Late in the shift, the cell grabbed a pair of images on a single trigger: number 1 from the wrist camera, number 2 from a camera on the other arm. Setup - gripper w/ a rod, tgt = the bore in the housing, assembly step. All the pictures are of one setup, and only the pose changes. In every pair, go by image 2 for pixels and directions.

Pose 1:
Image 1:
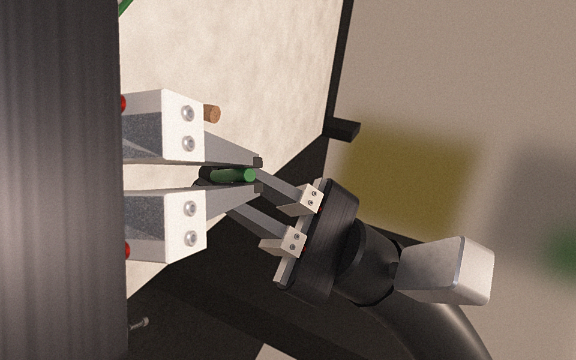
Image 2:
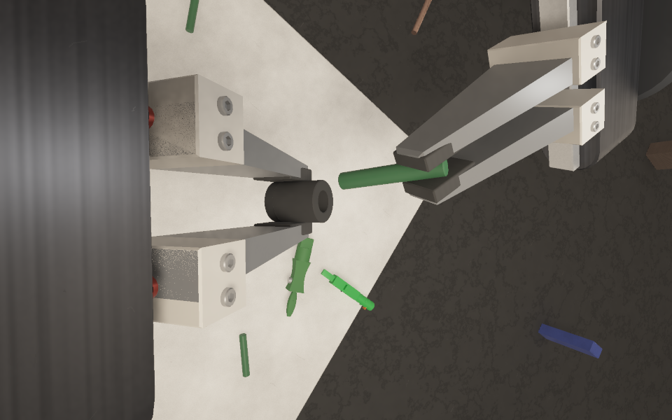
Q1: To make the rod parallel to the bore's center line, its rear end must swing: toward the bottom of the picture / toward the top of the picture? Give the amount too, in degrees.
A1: down, 5°
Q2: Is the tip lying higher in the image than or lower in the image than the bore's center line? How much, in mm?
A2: higher, 8 mm
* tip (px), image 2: (341, 181)
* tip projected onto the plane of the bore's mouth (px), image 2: (329, 181)

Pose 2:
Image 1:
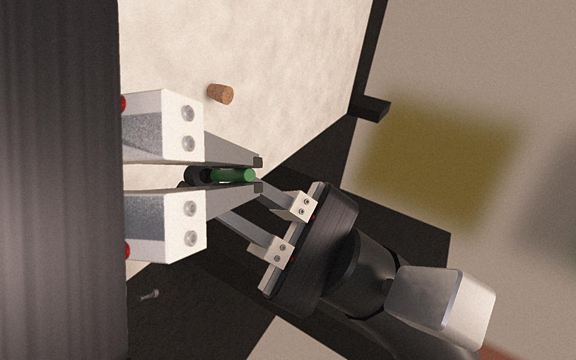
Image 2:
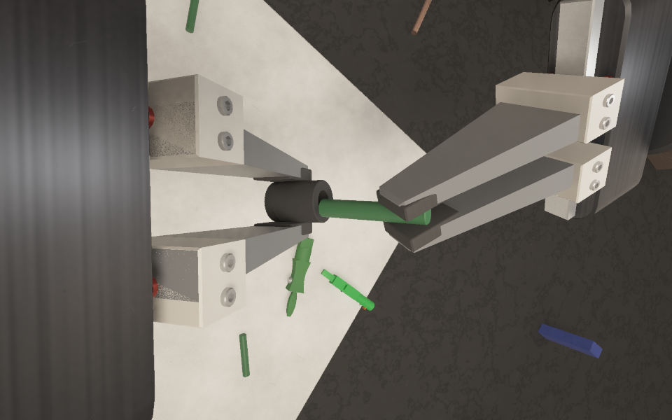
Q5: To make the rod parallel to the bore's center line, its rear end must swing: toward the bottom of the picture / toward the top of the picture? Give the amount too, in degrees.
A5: up, 3°
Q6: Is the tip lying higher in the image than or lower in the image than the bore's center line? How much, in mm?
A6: lower, 3 mm
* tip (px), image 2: (322, 207)
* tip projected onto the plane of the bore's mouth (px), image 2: (319, 207)

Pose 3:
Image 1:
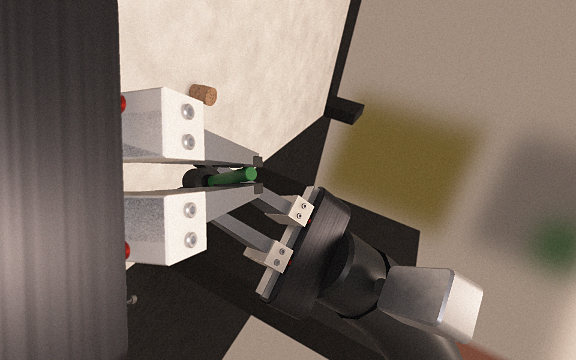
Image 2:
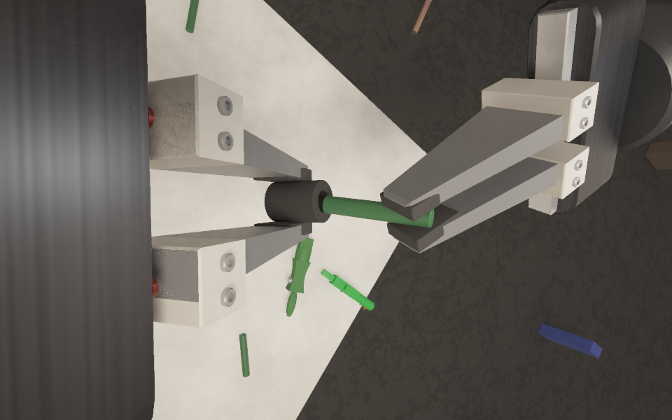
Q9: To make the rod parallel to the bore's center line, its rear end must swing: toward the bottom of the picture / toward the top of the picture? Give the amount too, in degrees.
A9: up, 7°
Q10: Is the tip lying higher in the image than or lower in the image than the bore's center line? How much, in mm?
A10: lower, 1 mm
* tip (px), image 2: (325, 204)
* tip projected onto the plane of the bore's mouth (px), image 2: (322, 204)

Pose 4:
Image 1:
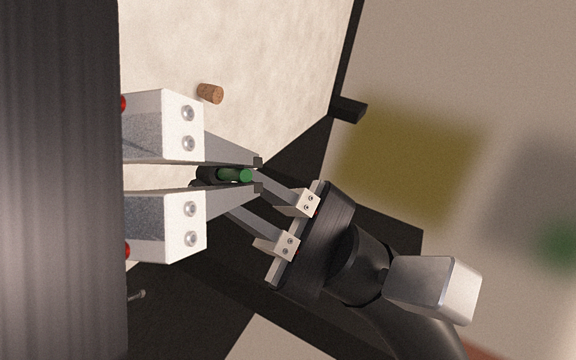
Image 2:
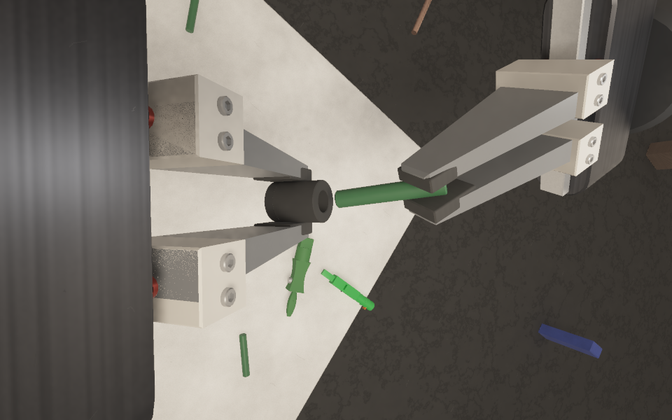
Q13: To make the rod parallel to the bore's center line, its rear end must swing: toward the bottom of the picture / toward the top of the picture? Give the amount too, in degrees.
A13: down, 7°
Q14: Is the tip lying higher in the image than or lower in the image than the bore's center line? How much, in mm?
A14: higher, 1 mm
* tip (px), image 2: (337, 199)
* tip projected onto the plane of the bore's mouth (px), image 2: (325, 199)

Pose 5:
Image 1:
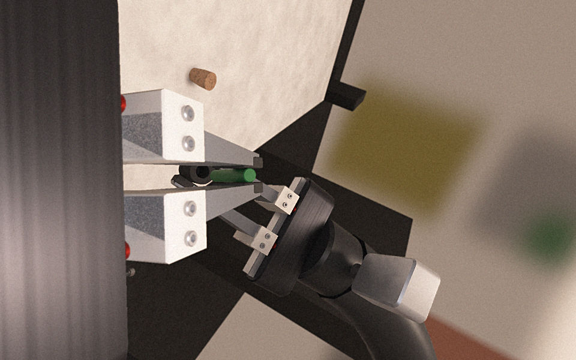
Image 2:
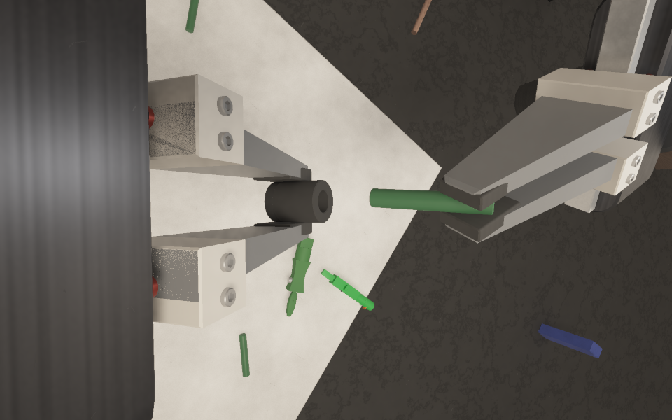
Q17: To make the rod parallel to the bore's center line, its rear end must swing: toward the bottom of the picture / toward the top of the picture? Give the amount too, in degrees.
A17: up, 4°
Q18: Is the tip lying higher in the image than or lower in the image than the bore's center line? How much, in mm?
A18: higher, 1 mm
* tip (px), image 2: (371, 197)
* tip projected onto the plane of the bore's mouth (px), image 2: (323, 198)
